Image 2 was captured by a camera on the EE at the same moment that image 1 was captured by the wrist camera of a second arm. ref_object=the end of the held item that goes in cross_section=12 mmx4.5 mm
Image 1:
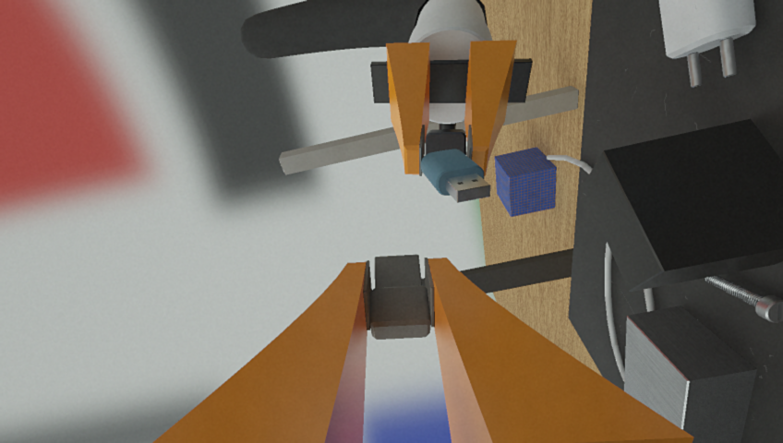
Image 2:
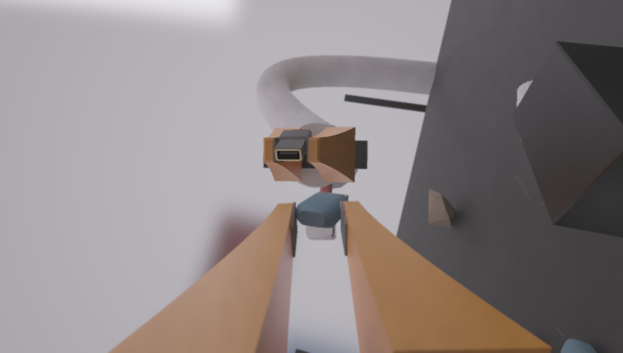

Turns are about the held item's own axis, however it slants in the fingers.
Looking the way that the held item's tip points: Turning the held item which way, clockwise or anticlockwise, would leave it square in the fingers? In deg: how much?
4 degrees anticlockwise

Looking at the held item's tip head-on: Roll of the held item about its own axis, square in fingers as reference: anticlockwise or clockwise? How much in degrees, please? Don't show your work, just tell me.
4 degrees anticlockwise

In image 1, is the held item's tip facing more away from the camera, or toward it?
Toward
